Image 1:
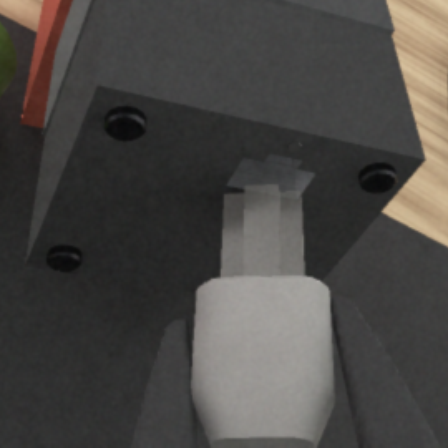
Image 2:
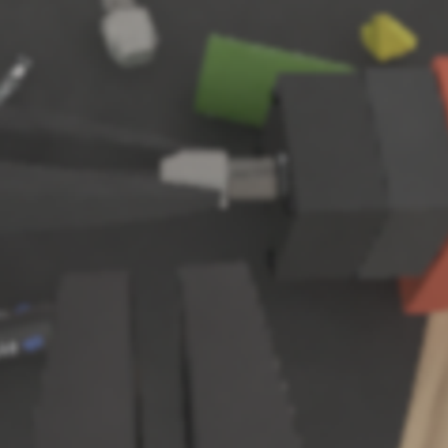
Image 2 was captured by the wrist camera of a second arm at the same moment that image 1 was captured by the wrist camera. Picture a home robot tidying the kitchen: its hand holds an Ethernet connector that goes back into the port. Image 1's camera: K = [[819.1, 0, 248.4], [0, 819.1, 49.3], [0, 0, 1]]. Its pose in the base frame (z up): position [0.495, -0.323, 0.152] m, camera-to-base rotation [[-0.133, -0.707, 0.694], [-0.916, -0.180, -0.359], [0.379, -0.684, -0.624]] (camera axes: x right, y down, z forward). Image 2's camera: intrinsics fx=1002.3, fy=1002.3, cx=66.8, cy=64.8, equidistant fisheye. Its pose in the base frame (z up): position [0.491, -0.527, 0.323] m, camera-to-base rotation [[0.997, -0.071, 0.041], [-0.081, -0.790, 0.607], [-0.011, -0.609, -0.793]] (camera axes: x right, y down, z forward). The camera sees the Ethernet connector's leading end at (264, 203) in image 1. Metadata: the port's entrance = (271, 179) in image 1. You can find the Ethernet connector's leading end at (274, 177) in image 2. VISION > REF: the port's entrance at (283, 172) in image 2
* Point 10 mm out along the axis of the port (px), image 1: (276, 235)
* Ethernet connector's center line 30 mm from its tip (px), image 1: (263, 405)
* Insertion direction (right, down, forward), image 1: [-0.06, -0.69, 0.72]
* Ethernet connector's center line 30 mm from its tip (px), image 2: (178, 180)
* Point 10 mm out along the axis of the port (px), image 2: (251, 173)
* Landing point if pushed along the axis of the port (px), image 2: (281, 177)
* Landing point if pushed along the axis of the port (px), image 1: (263, 191)
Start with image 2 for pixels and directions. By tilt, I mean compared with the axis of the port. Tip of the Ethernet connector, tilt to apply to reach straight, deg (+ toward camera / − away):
-6°
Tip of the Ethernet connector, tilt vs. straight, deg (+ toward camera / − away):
6°
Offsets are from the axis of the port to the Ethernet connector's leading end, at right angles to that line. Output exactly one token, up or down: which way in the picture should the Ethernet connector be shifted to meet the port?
up
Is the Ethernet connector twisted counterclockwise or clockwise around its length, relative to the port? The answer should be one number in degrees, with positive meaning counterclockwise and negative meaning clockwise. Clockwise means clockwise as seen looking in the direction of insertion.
27
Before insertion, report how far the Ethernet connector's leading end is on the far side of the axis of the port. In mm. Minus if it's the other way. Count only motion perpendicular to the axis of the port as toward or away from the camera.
2.7
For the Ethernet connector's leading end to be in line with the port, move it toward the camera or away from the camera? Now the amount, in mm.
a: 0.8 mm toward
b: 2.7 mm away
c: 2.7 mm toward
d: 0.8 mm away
c
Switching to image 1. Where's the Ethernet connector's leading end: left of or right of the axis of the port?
Left
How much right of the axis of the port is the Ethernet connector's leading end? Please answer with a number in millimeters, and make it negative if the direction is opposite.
-1.4
